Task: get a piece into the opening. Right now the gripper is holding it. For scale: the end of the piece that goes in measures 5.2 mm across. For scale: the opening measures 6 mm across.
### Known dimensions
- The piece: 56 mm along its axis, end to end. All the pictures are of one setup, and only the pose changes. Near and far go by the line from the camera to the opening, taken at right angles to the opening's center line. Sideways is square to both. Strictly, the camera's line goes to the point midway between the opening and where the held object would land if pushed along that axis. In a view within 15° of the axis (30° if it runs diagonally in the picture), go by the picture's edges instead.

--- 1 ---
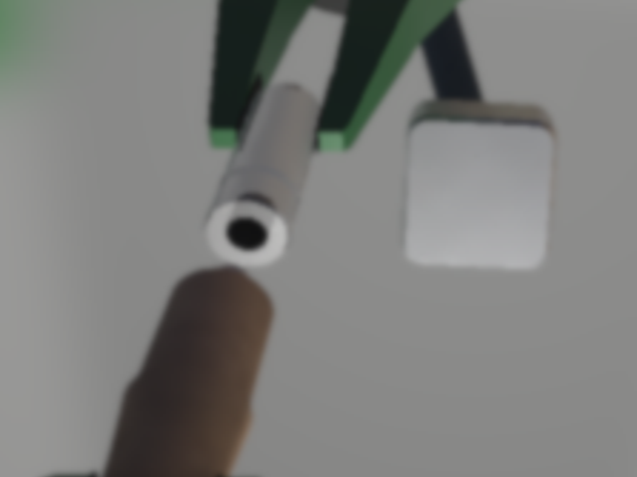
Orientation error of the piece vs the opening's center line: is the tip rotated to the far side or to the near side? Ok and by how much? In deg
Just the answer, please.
0.0°
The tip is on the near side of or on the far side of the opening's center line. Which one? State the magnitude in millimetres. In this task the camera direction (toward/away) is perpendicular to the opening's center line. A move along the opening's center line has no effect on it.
0 mm
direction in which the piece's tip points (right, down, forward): [0.01, -0.47, 0.88]

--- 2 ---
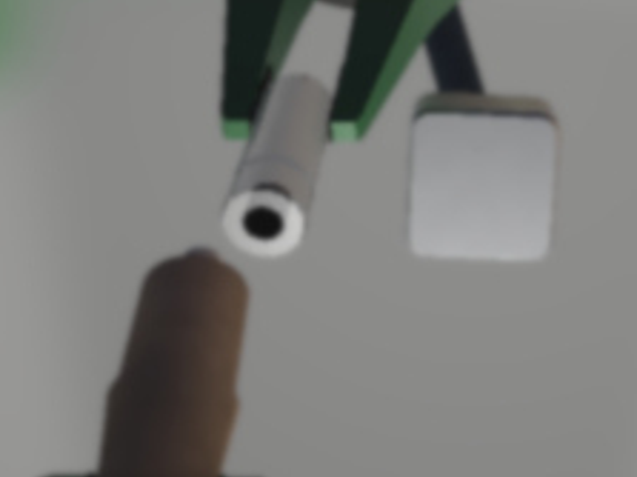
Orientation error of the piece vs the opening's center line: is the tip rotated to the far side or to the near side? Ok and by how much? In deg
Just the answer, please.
near side, 3.4°
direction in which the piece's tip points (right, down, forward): [-0.07, -0.55, 0.83]

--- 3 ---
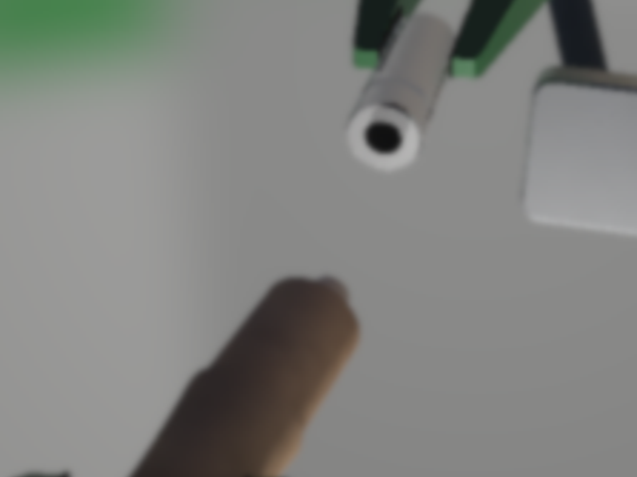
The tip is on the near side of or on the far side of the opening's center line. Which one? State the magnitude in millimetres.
far side, 5 mm
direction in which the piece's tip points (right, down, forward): [0.32, -0.43, 0.84]
